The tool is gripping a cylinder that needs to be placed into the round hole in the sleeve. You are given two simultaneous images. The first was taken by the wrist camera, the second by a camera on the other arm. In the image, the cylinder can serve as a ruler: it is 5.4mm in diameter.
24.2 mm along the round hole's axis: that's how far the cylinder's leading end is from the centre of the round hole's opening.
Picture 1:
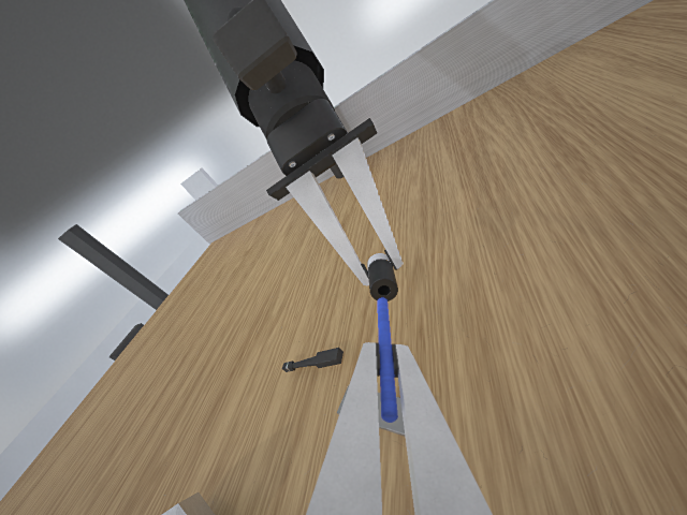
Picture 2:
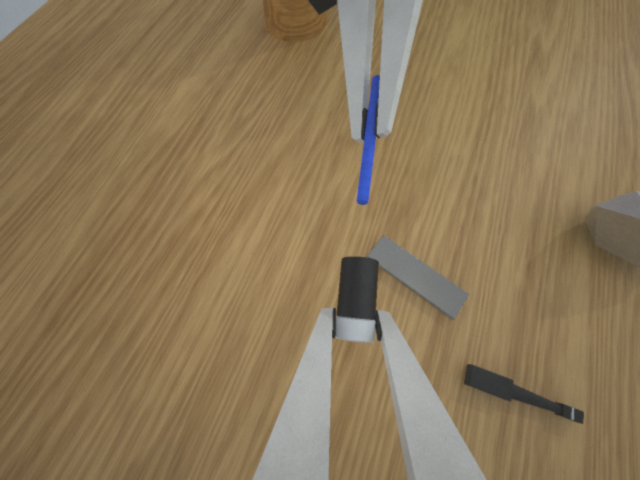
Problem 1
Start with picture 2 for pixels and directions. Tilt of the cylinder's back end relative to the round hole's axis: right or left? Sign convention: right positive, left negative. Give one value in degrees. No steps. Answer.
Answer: 2
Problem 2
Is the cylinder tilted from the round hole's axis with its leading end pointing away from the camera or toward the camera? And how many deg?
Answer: Away, 1°
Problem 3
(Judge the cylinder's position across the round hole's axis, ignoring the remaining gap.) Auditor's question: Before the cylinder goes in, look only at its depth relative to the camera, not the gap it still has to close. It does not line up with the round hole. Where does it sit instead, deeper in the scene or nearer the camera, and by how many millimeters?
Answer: Nearer the camera, 10 mm
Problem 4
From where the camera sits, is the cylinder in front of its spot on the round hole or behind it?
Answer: in front
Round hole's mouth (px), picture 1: (384, 290)
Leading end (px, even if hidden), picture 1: (382, 301)
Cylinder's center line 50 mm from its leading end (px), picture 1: (387, 377)
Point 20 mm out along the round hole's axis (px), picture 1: (387, 310)
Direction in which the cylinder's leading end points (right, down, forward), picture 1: [0.06, -0.44, 0.89]
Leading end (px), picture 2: (362, 203)
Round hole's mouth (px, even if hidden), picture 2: (360, 260)
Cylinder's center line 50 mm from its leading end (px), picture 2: (374, 107)
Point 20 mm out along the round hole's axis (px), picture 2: (363, 219)
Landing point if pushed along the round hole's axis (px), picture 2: (358, 255)
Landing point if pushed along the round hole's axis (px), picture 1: (378, 277)
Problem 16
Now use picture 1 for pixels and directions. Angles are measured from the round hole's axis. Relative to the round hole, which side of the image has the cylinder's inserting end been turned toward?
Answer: Right
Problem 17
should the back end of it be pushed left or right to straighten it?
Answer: right
